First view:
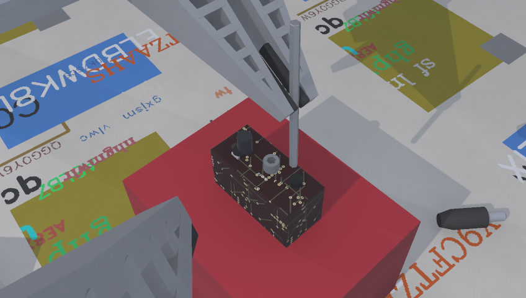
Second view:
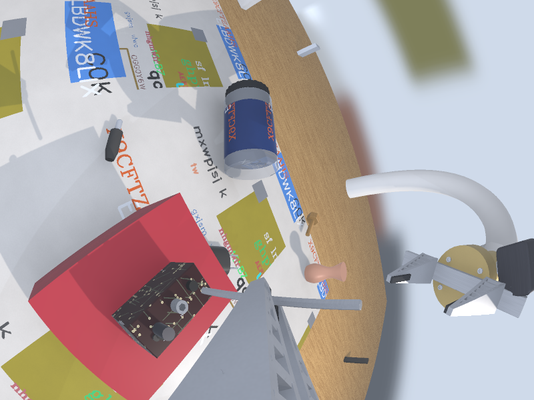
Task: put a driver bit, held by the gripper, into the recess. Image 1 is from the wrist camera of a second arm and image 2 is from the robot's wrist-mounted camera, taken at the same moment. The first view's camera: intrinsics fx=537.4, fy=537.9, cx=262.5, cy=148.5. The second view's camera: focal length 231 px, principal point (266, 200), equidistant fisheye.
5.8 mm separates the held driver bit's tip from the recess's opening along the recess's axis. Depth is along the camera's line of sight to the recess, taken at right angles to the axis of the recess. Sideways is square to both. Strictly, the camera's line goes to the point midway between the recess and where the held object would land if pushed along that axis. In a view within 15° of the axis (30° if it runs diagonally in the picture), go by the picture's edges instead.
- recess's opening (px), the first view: (271, 160)
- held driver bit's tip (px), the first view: (293, 164)
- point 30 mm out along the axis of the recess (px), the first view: (271, 105)
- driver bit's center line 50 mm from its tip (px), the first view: (294, 61)
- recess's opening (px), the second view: (182, 307)
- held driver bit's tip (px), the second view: (203, 290)
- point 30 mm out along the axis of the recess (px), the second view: (231, 320)
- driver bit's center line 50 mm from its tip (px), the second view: (313, 303)
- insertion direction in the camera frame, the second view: [-0.80, 0.19, 0.57]
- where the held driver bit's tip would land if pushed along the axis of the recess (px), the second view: (195, 289)
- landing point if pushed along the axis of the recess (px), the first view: (293, 174)
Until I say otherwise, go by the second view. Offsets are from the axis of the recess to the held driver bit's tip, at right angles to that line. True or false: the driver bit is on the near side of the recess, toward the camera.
False
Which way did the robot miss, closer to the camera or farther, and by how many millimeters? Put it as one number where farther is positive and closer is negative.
+5.1 mm
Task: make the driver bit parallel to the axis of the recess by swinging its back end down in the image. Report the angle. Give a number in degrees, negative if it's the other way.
-1
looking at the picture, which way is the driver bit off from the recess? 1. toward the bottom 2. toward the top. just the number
2
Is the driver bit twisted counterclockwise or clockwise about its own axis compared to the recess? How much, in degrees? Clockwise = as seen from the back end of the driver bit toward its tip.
Hard to tell from this view: probably between 12 deg clockwise and 23 deg counterclockwise. A closer look or another angle would help.
